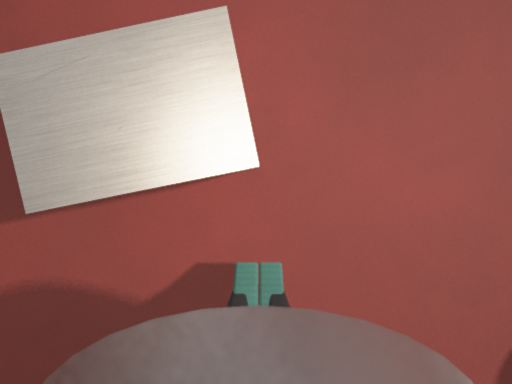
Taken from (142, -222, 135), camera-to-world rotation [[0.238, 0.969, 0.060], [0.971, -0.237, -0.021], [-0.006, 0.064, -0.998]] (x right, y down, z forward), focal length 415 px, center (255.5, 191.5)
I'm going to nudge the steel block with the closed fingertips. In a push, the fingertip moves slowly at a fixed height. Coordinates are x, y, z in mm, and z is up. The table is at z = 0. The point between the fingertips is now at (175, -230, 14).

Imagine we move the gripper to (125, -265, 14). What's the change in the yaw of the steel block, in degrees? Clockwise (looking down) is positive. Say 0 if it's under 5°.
23

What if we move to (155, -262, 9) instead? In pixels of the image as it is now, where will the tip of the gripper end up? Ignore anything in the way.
(140, 238)

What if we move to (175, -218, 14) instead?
(296, 271)

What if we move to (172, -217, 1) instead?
(295, 251)
